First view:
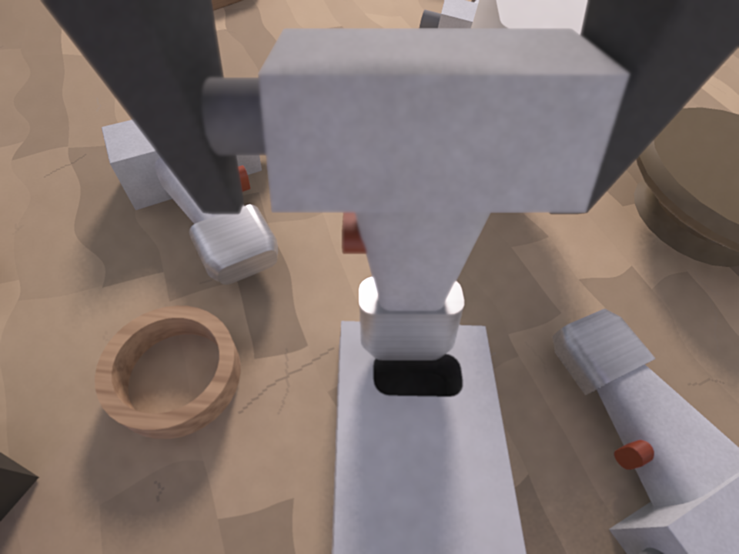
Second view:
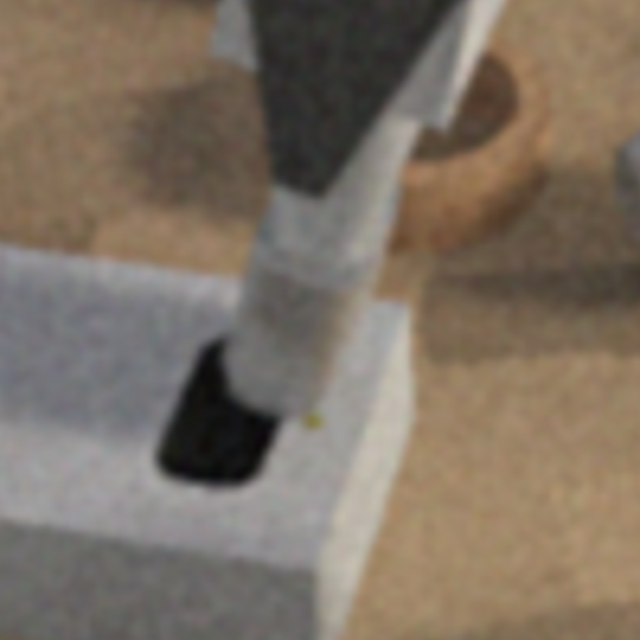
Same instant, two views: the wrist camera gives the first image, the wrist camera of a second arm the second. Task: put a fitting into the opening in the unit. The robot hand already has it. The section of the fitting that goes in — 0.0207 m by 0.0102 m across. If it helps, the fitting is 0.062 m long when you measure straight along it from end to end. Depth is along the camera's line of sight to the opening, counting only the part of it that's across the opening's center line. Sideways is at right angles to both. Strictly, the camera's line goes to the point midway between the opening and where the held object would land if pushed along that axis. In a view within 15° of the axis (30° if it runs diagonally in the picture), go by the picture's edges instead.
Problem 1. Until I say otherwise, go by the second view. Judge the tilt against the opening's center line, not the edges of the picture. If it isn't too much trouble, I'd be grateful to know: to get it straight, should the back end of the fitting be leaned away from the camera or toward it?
Toward
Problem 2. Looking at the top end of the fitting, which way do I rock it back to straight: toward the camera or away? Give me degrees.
Toward the camera, 2°
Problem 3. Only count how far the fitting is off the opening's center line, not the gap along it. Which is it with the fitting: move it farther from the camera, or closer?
Move it closer to the camera, 1.5 mm.
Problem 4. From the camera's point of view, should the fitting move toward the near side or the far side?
Toward the near side.
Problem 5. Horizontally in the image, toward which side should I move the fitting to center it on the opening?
The left.
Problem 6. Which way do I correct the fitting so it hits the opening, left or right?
left
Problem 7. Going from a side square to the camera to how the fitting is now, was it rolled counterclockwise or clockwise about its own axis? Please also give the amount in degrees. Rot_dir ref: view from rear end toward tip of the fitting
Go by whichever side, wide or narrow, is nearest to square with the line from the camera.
Clockwise, 7°
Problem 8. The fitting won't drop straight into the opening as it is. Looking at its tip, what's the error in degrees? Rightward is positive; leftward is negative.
-13°
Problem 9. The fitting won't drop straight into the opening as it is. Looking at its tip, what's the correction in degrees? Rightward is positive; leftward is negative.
+13°
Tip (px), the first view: (406,344)
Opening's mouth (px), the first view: (418,373)
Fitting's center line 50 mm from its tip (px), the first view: (426,138)
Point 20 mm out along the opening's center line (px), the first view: (438,337)
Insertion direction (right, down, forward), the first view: [-0.10, 0.54, 0.83]
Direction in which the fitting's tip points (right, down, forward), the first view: [0.00, 0.71, 0.70]
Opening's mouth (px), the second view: (230,409)
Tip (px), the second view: (291,359)
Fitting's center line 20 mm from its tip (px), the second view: (334,189)
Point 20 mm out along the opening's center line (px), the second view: (218,246)
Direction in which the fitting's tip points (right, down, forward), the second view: [-0.19, 0.77, 0.60]
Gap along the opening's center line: 4.5 mm
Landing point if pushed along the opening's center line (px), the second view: (293,394)
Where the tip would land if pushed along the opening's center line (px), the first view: (402,352)
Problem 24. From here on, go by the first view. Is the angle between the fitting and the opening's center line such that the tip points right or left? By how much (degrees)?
Right, 11°
